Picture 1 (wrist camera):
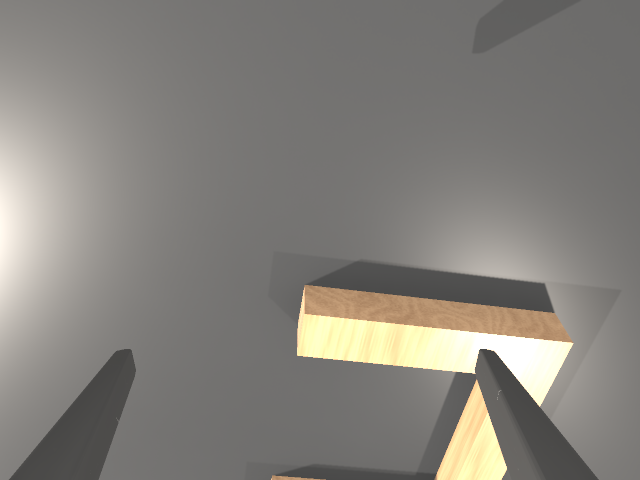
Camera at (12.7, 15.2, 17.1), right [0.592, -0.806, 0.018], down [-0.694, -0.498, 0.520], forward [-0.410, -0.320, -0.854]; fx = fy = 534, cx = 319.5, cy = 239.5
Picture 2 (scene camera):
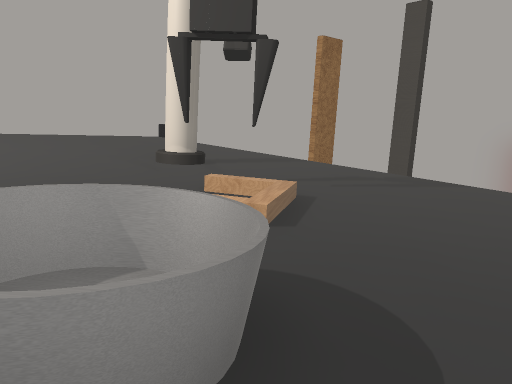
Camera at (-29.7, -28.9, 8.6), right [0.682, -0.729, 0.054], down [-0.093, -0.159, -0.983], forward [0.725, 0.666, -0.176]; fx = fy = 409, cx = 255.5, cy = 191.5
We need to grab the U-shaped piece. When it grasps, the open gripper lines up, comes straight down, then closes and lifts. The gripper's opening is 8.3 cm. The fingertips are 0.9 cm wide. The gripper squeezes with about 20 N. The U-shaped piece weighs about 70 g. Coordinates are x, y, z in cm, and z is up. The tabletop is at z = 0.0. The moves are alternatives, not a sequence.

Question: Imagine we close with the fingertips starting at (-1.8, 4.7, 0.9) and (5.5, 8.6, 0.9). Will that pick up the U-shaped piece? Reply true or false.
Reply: true

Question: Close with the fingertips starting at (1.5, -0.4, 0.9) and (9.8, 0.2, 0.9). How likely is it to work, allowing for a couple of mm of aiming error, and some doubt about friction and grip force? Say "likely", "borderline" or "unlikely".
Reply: likely

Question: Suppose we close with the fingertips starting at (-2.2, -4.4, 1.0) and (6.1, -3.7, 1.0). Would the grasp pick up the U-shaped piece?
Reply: No.

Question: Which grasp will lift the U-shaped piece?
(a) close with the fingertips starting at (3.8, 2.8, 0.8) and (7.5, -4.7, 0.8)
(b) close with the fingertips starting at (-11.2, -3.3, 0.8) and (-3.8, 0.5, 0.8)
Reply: (b)

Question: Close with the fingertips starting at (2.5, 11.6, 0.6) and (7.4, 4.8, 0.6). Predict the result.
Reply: The fingers miss it, and close on air.

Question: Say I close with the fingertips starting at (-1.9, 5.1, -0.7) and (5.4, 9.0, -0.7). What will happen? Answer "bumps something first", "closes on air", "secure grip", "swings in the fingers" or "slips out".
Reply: bumps something first
